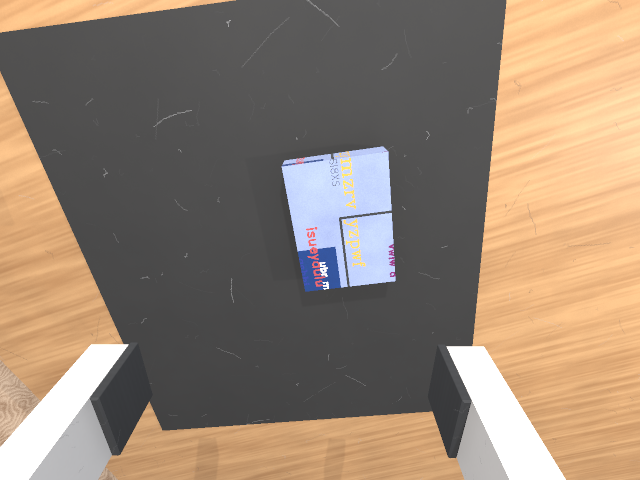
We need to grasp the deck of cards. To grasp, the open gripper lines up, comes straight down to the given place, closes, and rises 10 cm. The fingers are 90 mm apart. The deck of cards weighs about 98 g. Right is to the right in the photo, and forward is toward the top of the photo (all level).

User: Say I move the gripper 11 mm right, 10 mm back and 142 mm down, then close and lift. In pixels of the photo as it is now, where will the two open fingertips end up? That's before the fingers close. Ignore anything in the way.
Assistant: (259, 225) and (386, 226)

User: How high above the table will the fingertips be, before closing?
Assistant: 12 mm

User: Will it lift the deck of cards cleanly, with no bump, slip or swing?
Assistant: No
